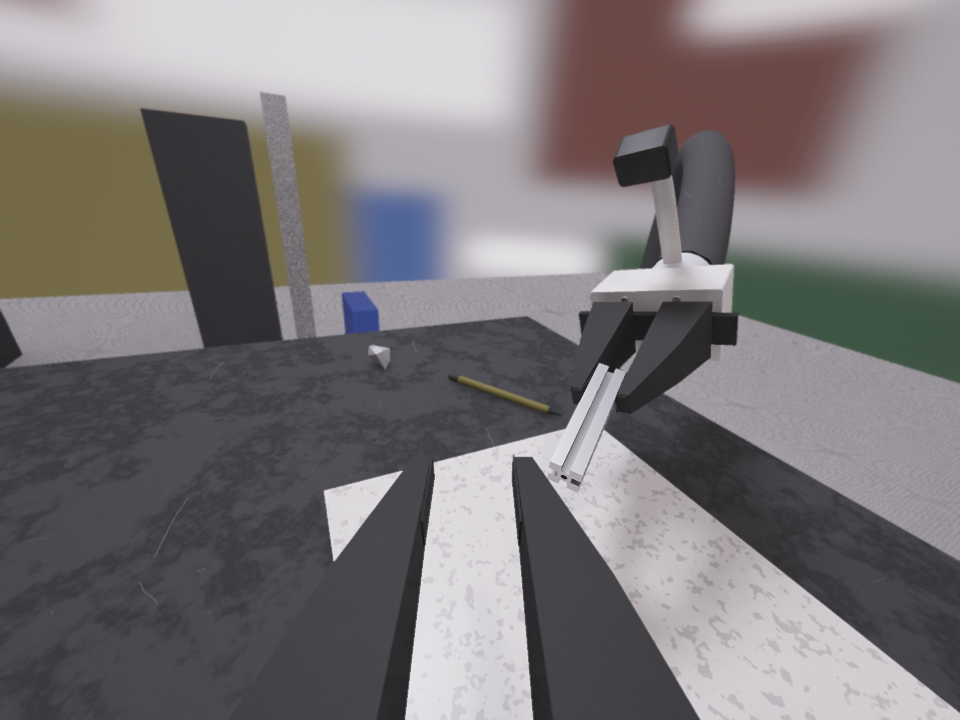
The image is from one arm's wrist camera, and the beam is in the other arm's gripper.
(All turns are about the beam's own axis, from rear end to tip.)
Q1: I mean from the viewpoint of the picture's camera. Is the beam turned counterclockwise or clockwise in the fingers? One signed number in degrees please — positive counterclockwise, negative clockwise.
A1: -19
